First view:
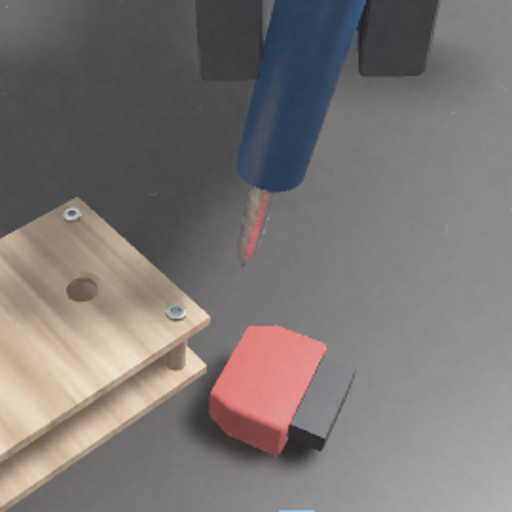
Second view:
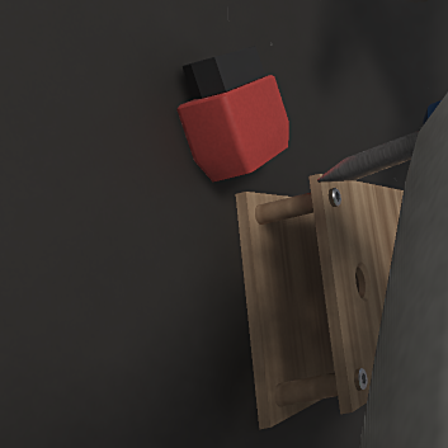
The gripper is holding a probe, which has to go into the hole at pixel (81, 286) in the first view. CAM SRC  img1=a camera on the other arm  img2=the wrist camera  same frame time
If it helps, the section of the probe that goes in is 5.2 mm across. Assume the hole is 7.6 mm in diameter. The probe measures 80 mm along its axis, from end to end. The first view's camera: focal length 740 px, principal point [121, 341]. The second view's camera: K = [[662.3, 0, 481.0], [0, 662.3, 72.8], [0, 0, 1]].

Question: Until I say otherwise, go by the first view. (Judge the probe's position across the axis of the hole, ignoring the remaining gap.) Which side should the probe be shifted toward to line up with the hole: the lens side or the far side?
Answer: the lens side
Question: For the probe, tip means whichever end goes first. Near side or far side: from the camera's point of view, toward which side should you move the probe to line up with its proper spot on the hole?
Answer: Near side
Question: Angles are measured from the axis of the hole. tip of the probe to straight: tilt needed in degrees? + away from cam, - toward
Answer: -2°
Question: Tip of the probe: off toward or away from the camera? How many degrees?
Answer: Away, 2°
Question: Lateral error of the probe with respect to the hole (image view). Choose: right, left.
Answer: Right
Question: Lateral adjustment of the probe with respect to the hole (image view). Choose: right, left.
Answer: Left
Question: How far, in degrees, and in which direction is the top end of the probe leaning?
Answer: 7° to the right
